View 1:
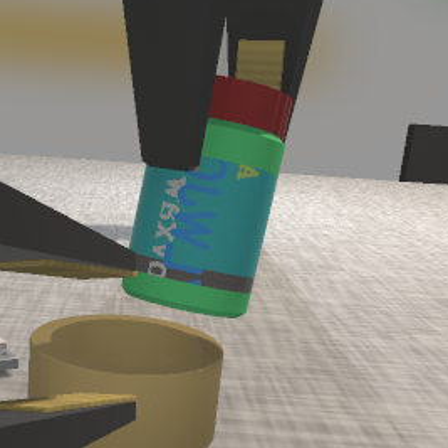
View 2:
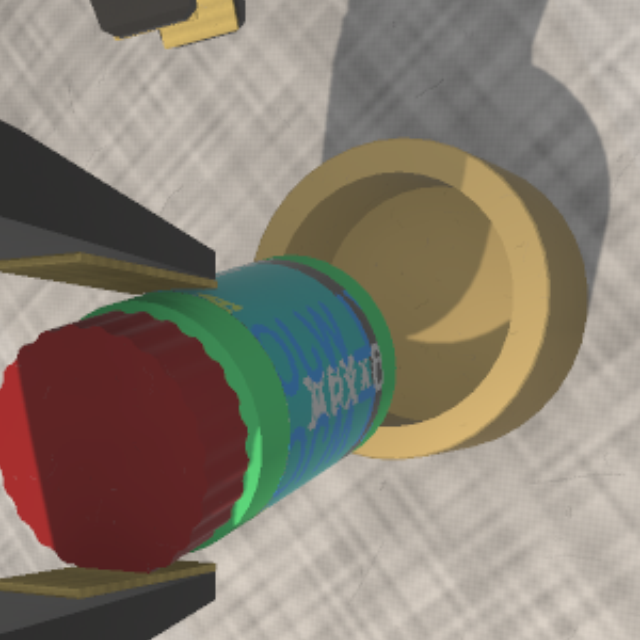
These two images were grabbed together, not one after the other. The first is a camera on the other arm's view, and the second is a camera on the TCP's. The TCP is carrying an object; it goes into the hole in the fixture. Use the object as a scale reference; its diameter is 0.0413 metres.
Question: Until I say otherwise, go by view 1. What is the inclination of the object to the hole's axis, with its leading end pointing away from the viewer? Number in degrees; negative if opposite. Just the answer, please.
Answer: -9

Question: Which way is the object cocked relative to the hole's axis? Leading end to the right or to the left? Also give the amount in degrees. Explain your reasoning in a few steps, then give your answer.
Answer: Leading end at (182, 304)
50 mm back along its center line: (216, 149)
If it were straight, that would be at (197, 146)
The difference has a component of 20.2 px to the right
At about 3.24 px/mm, that's 20.2 / 3.24 = 6.2 mm
Its rear end leans asin(6.2 / 50) = 7° that way, so its leading end points to the left
Final answer: left, 7°

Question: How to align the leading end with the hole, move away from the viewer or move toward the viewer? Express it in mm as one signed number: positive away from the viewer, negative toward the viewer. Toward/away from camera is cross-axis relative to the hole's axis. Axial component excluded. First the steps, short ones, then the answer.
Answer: View 1: leading end at (182, 304), hole at (126, 341)
View 2: leading end at (300, 359), hole at (387, 300)
Let g be the gap along the axis, d the offset away from view 1's camera, and s the offset to the right in view 1
s ≈ 16.9 mm
In view 1 it looks 13.2 mm out along the axis: 0.95 g + 0.3 d - 0.01 s = 13.2
In view 2 it looks 15.2 mm out along the axis: 0.38 g - 0.63 d + 0.67 s = 15.2
Solving: g = 13.5 mm, d = 2.0 mm
Final answer: -2.0

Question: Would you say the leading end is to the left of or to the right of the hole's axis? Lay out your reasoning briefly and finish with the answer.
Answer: Leading end at (182, 304), hole at (126, 341)
Gap along the axis ≈ 13.4 mm
Pushed straight in, it lands at (178, 343)
Its miss has a component of 51.3 px to the right
Scale that way ≈ 3.04 px/mm
Offset = 51.3 / 3.04 = 16.9 mm
Final answer: right
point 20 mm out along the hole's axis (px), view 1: (131, 281)
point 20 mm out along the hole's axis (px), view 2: (345, 296)
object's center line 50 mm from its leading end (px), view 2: (161, 423)
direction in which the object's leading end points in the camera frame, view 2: [0.54, -0.25, 0.81]
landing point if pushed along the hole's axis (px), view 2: (329, 359)
